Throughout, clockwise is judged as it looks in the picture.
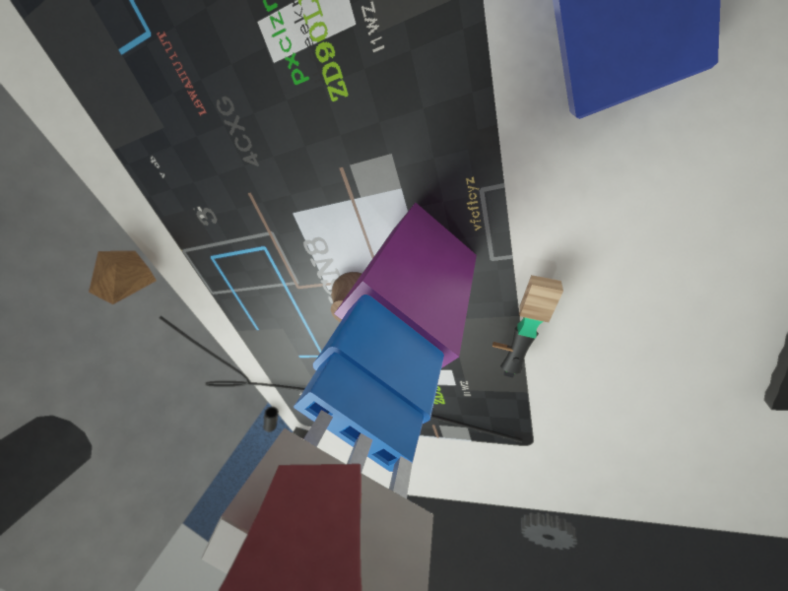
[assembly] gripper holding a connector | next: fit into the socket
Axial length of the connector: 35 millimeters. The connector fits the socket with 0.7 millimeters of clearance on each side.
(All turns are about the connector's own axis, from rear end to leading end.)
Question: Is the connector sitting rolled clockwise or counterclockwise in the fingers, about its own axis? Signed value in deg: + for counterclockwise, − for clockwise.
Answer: -27

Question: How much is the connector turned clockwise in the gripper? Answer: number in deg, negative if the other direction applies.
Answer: 27
